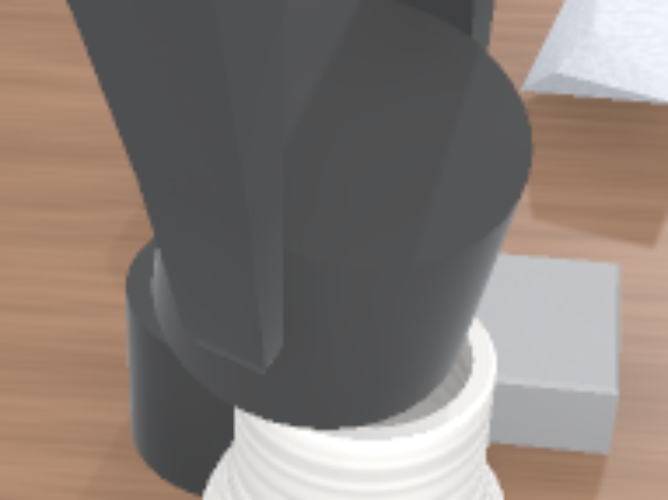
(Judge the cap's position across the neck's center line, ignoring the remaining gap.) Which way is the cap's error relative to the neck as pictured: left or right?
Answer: Left
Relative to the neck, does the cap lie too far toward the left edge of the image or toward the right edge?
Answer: It lies too far toward the left edge.
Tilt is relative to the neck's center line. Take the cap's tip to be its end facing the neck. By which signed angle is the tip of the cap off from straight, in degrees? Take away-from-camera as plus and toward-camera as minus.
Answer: +13.5°
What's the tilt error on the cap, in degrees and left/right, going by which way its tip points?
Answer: 7.9° left
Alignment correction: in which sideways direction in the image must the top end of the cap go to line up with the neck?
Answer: Left
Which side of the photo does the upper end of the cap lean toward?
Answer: The right.
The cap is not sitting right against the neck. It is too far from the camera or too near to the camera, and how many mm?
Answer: Too far from the camera, by 2.5 mm.
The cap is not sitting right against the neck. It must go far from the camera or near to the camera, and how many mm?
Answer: Near to the camera, by 2.5 mm.
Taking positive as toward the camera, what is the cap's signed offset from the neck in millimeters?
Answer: -2.5 mm
